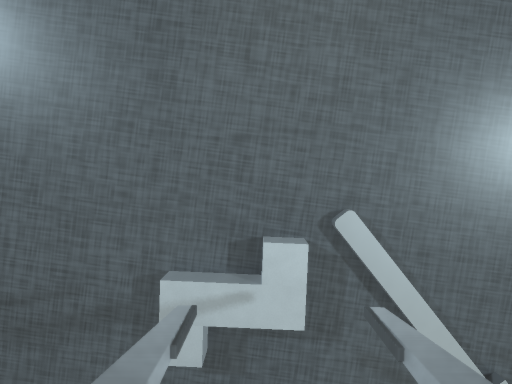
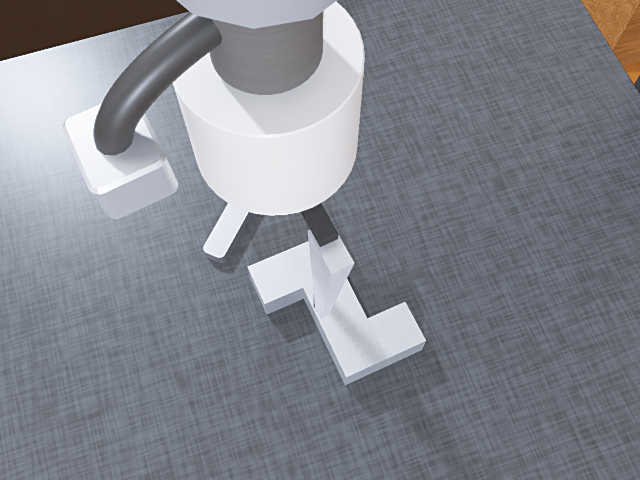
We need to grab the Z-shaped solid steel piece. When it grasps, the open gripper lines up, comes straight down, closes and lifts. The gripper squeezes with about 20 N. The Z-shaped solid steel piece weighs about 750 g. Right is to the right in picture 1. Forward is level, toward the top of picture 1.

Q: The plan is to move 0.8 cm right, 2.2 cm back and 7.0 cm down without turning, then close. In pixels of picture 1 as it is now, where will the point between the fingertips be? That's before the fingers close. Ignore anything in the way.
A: (284, 301)

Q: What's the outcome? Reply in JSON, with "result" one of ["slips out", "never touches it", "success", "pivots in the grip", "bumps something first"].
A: {"result": "bumps something first"}
